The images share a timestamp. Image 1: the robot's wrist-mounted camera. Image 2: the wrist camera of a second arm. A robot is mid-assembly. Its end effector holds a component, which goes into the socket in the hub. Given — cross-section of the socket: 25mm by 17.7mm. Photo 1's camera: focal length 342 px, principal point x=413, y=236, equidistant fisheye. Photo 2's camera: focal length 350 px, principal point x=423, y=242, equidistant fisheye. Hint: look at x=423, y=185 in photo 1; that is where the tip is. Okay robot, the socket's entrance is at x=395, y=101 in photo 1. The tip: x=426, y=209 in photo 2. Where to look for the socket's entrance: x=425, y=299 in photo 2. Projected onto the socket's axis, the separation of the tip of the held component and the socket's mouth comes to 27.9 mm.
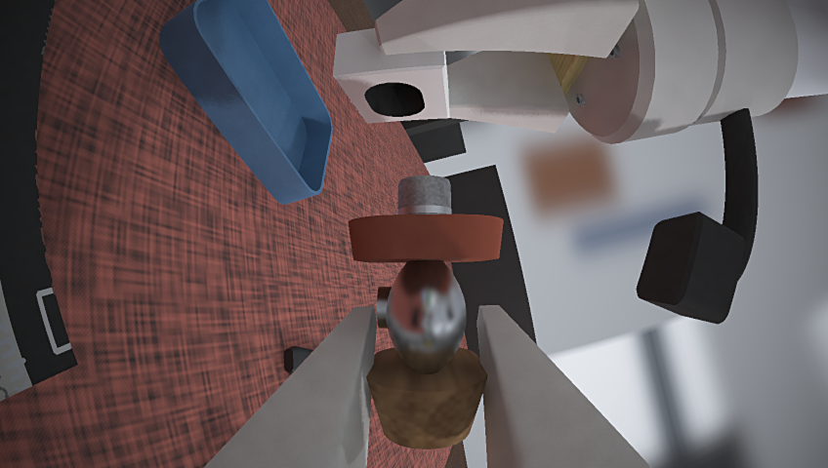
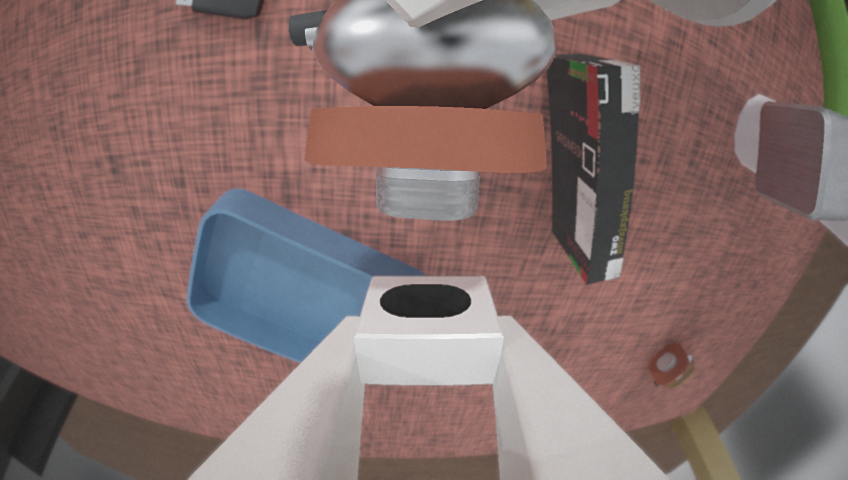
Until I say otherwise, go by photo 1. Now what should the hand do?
Turn the component 8° counterclockwise, as seen from its rear end. Shift the component 8.4 mm left and 1.7 mm to the far side. Then guide it straight in.
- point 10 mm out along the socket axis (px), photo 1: x=395, y=130
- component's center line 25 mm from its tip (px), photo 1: x=425, y=271
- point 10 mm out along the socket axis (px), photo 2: x=425, y=266
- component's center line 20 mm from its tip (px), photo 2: x=428, y=115
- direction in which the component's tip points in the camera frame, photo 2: [-0.02, 0.93, 0.38]
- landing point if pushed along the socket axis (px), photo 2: x=427, y=317
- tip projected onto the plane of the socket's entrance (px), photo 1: x=422, y=98
